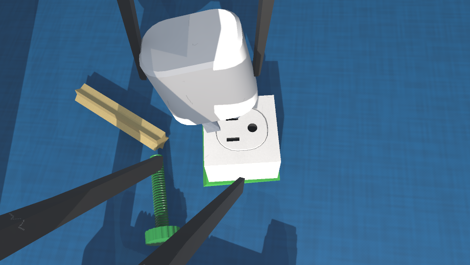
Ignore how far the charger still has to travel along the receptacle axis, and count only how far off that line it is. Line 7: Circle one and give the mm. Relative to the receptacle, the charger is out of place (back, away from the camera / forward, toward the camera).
Forward, toward the camera, 10 mm

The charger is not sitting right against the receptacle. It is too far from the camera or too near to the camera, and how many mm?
Too near to the camera, by 10 mm.

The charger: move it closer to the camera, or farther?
Farther

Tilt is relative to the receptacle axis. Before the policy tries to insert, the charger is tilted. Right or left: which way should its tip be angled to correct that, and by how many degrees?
Left, 10 degrees

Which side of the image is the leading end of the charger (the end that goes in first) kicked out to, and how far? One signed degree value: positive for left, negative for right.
-10°

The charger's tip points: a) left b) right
b

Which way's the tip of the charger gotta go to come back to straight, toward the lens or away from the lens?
Away

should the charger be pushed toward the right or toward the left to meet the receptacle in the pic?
toward the right
